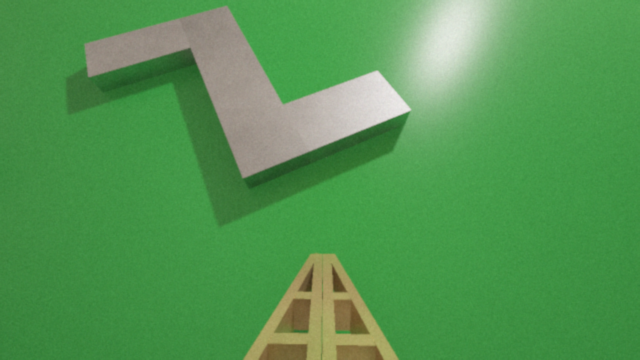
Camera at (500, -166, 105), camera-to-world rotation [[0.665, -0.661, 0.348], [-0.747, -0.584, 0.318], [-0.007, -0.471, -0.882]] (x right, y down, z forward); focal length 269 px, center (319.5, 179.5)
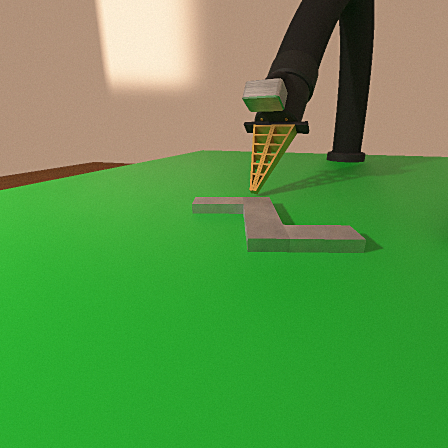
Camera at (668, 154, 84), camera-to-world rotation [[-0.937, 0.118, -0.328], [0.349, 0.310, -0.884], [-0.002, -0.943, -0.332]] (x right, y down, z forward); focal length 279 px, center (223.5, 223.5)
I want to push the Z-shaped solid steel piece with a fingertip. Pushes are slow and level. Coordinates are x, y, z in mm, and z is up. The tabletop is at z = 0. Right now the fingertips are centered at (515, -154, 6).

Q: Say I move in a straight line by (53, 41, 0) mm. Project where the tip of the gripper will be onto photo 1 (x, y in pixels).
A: (332, 118)

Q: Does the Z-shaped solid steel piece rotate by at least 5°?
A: Yes.

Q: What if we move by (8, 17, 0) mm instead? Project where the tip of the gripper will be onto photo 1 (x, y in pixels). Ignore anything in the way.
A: (302, 218)
